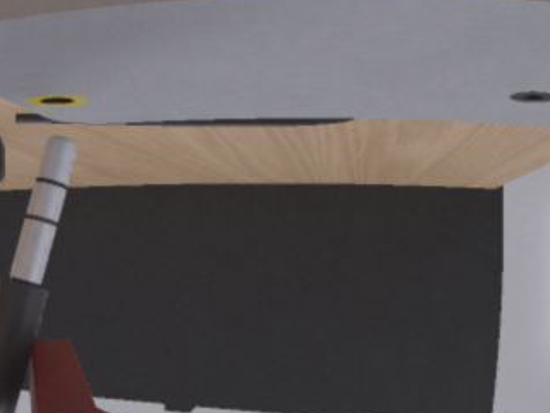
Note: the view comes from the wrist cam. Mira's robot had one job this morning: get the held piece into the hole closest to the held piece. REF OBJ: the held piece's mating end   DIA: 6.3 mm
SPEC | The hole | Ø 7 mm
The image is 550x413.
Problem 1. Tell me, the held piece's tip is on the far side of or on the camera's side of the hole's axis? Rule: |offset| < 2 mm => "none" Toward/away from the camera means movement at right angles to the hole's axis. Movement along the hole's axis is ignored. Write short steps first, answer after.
Leading end at (63, 138), hole at (57, 100)
Gap along the axis ≈ 7.8 mm
Pushed straight in, it lands at (62, 100)
Its miss has a component of 0.1 px away from the camera
Scale that way ≈ 1.02 px/mm
Offset = 0.1 / 1.02 = 0.1 mm
Final answer: none
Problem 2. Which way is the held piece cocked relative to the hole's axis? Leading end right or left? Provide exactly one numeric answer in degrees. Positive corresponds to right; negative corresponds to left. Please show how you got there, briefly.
Leading end at (63, 138)
30 mm back along its center line: (23, 284)
If it were straight, that would be at (64, 289)
The difference has a component of 40.8 px left
At about 5.07 px/mm, that's 40.8 / 5.07 = 8.0 mm
Its back end leans asin(8.0 / 30) = 15° that way, so its leading end points right
Final answer: 15
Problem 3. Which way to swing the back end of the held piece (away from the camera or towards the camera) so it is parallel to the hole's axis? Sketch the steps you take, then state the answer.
If it were straight, the held piece would be seen about 81° from end-on
It's seen about 78° from end-on
Its back end leans 81 - 78 = 3° towards the camera, so its leading end points away from the camera
Final answer: away
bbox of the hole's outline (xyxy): [39, 97, 74, 104]
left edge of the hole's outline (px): (39, 101)
